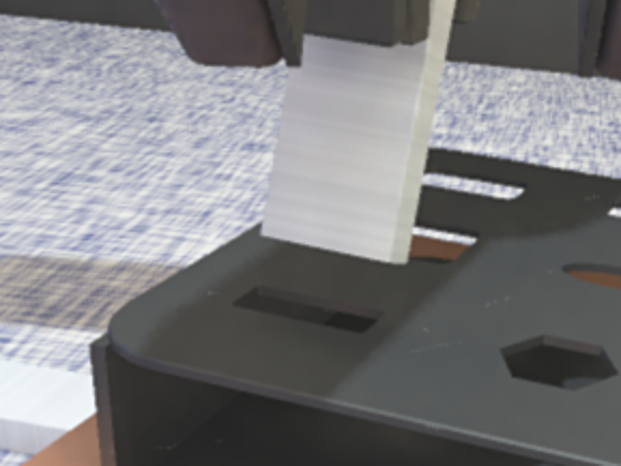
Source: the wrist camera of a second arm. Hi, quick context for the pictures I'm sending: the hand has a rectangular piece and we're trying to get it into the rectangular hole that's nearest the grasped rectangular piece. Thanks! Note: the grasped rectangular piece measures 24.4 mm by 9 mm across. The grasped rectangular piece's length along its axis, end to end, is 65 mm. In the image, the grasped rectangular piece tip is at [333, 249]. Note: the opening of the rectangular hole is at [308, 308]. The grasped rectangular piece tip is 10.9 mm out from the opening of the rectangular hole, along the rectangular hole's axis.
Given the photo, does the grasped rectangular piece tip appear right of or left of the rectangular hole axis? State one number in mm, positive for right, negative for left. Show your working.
Tip at [333, 249], rectangular hole at [308, 308]
Gap along the axis ≈ 10.9 mm
Pushed straight in, it lands at [333, 306]
Its miss has a component of 24.7 px right
Scale that way ≈ 5.72 px/mm
Offset = 24.7 / 5.72 = 4.3 mm
Answer: 4.3
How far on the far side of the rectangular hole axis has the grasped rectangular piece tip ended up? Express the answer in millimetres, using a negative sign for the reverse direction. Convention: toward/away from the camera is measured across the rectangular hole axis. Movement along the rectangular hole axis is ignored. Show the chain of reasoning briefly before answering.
Tip at [333, 249], rectangular hole at [308, 308]
Gap along the axis ≈ 10.9 mm
Pushed straight in, it lands at [333, 306]
Its miss has a component of 2.7 px farther from the camera
Scale that way ≈ 2.3 px/mm
Offset = 2.7 / 2.3 = 1.2 mm
Answer: 1.2
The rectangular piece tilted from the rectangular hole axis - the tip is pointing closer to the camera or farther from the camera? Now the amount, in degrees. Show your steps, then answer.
If it were straight, the rectangular piece would be seen about 69° from end-on
It's seen about 87° from end-on
Its top leans 87 - 69 = 18° farther from the camera, so its tip points closer to the camera
Answer: 18° closer
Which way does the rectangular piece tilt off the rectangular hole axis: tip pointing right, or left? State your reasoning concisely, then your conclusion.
Tip at [333, 249]
30 mm back along its center line: [364, 76]
If it were straight, that would be at [334, 76]
The difference has a component of 31.2 px right
At about 6.07 px/mm, that's 31.2 / 6.07 = 5.1 mm
Its top leans asin(5.1 / 30) = 10° that way, so its tip points left
Answer: left
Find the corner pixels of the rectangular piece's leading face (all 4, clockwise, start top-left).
[259, 234], [282, 236], [407, 263], [389, 262]
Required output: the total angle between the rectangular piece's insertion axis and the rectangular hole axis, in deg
21
